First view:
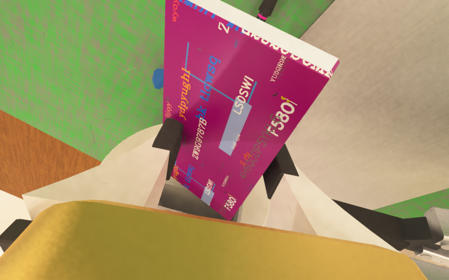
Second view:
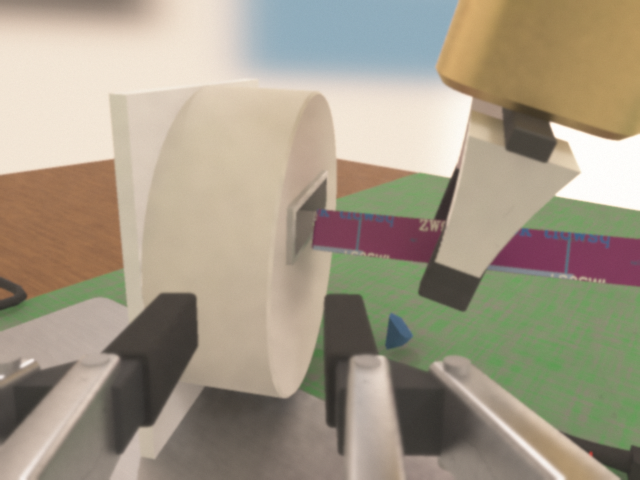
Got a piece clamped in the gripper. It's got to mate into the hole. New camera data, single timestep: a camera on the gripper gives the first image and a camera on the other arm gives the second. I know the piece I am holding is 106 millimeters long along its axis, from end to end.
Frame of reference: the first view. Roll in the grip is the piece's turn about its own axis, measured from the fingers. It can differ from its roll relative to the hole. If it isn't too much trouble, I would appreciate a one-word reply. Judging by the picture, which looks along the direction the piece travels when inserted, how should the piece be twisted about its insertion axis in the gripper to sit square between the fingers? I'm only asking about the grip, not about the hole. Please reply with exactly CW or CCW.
CCW
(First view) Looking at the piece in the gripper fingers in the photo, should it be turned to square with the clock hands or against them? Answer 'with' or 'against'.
against
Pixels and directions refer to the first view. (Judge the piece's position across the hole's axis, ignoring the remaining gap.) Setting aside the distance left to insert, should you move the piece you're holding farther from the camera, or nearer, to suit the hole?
Nearer
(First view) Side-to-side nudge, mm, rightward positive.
-1.8 mm
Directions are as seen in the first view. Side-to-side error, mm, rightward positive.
1.8 mm
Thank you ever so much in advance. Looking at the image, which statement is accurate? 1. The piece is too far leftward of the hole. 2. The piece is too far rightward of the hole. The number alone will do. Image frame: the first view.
2
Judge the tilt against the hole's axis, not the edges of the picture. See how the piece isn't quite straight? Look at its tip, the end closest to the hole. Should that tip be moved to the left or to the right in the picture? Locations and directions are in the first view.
Right
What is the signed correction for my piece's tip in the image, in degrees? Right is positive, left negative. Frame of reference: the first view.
4°
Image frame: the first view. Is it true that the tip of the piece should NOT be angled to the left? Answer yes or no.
yes
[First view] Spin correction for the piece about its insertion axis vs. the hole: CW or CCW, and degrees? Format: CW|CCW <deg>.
CCW 21
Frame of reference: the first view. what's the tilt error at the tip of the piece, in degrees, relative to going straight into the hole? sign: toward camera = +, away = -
-2°
